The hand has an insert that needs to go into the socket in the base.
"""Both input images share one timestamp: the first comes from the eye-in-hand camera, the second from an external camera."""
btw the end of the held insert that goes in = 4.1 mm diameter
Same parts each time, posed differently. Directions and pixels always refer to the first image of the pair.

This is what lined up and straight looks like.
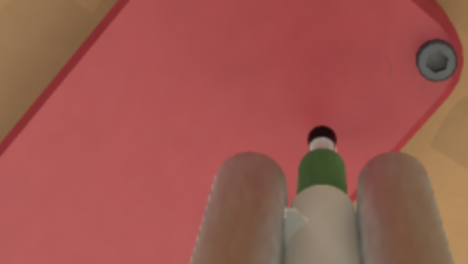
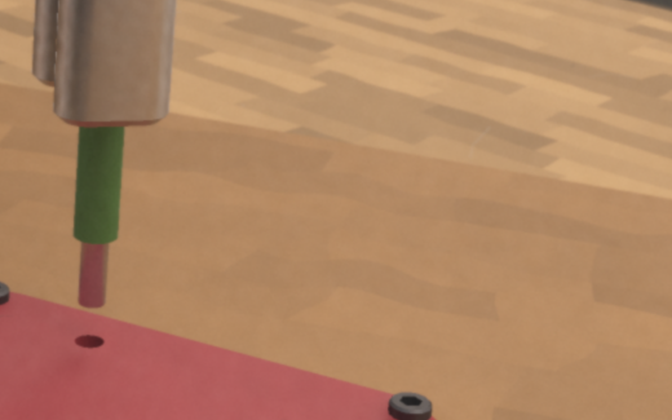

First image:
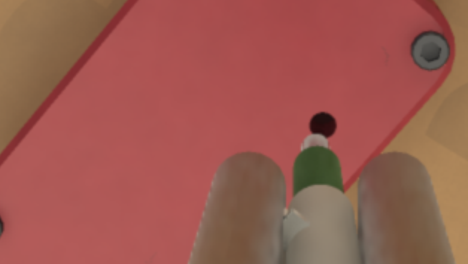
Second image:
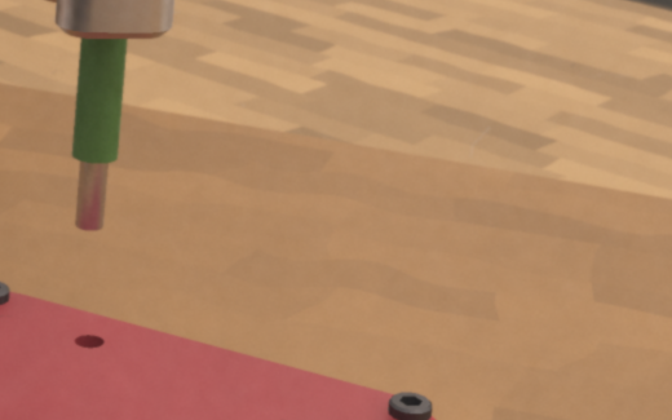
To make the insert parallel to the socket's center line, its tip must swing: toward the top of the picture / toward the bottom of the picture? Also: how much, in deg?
2° down
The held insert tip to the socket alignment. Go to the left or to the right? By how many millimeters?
1.1 mm right
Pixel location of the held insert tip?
[315, 147]
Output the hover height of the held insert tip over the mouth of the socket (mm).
18.8

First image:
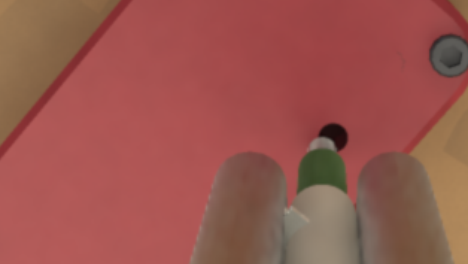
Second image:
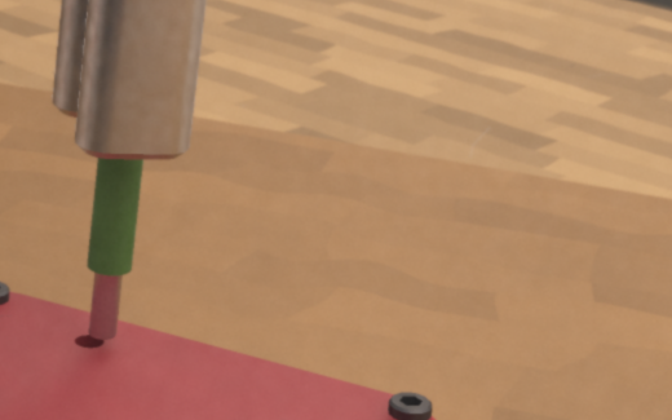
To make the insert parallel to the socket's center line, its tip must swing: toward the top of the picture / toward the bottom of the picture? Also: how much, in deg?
2° down
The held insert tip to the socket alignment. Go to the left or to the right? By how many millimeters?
1.6 mm right
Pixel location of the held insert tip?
[322, 150]
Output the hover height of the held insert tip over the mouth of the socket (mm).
1.9

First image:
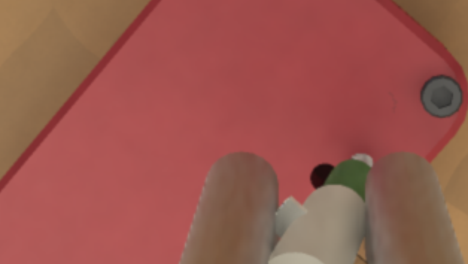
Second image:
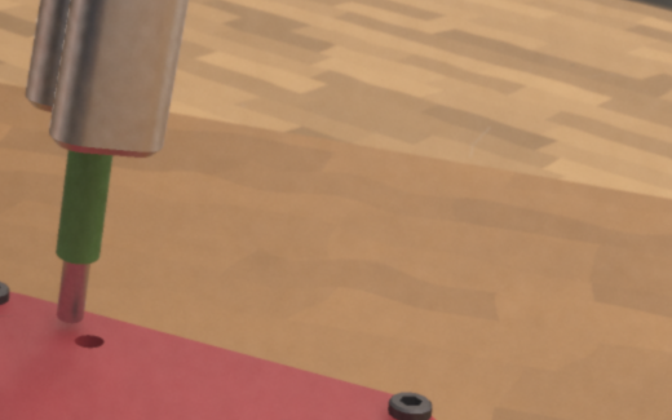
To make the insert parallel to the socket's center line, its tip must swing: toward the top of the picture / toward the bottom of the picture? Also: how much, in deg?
2° down
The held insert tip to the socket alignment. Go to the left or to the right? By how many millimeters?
5.3 mm left
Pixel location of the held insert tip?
[361, 166]
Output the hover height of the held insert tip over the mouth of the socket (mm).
1.6

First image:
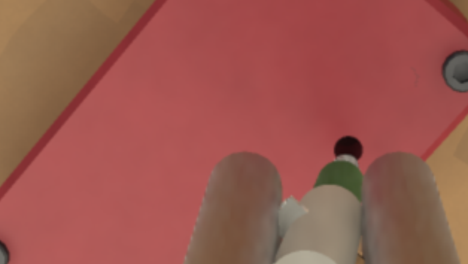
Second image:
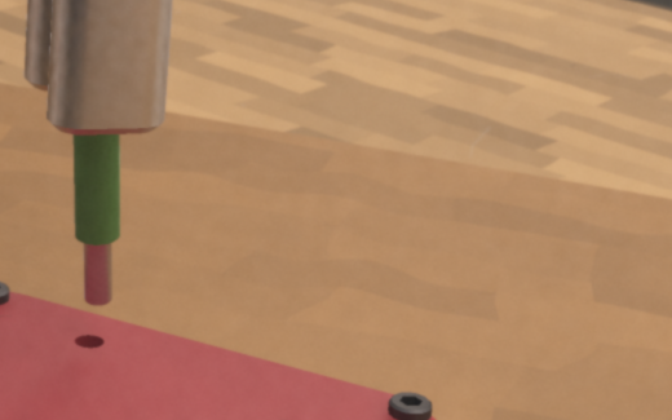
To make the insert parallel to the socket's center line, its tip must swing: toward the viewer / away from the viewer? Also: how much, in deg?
5° toward
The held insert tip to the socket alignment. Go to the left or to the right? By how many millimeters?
0.6 mm right
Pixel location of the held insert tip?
[345, 168]
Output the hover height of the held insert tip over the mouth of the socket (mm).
7.0
